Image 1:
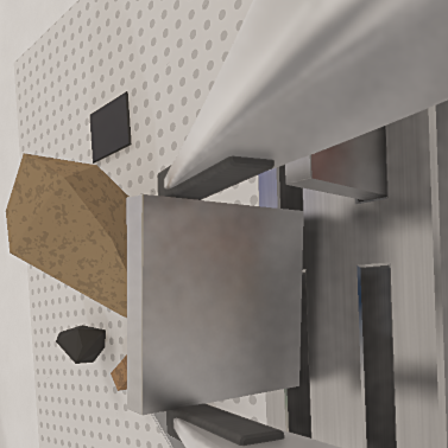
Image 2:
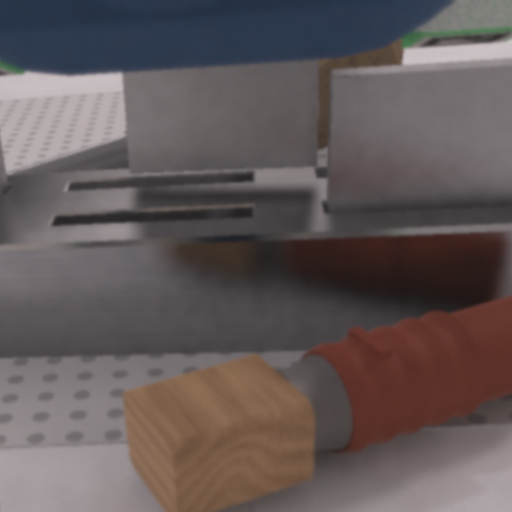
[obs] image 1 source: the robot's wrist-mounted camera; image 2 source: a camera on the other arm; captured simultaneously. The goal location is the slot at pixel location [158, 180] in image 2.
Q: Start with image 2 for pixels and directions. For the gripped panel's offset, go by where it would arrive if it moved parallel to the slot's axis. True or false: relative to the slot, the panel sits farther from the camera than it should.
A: False

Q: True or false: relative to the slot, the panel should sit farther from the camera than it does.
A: True

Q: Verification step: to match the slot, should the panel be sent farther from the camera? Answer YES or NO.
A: YES

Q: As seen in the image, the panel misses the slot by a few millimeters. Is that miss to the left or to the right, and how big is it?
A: To the right, 17 mm

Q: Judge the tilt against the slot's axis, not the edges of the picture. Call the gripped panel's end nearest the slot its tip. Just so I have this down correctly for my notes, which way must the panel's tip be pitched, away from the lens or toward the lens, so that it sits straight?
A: Away
